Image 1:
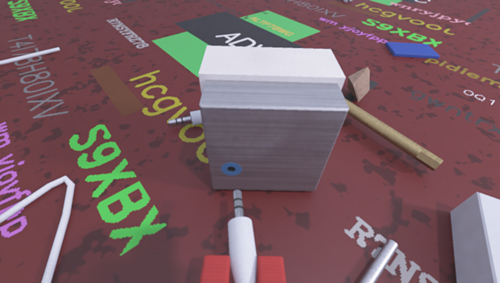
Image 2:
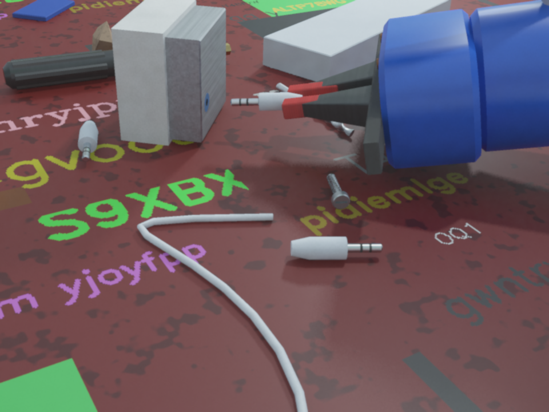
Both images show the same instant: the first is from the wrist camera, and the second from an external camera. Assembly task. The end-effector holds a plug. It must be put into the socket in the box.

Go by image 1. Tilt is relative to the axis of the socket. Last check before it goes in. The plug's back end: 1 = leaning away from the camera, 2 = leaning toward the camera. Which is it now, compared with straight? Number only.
2
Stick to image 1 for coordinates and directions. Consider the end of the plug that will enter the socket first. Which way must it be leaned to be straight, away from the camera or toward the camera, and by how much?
Toward the camera, 5.0°
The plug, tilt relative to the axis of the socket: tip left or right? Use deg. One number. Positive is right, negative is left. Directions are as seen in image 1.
-6.7
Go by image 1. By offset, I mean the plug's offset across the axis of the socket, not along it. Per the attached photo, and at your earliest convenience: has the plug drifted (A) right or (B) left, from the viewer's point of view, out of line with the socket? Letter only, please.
A
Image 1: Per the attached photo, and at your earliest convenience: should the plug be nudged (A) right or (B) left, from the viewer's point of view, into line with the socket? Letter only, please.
B
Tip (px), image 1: (236, 191)
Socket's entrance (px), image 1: (231, 169)
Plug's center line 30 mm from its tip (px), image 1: (244, 270)
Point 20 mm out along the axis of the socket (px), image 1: (228, 211)
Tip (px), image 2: (230, 102)
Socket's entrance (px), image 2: (206, 102)
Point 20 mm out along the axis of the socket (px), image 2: (247, 106)
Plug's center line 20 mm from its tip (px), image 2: (271, 101)
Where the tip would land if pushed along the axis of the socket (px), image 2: (208, 100)
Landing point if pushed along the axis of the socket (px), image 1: (238, 169)
